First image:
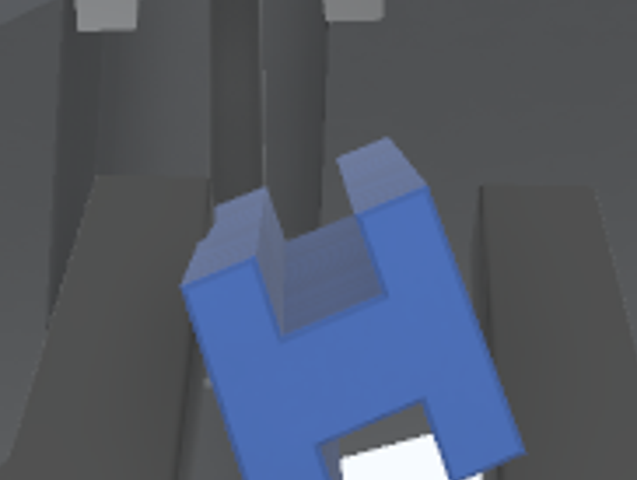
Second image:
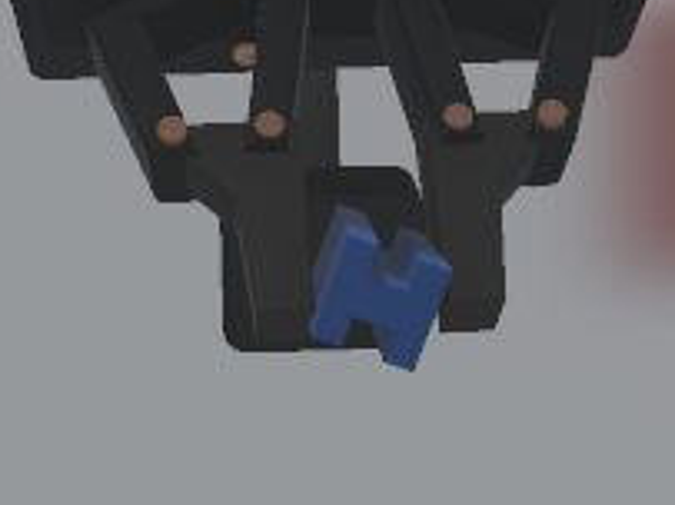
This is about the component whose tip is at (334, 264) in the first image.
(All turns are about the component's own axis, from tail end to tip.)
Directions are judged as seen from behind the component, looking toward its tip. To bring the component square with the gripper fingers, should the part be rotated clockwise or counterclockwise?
clockwise
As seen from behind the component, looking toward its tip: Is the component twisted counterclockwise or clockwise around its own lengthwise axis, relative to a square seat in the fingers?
counterclockwise
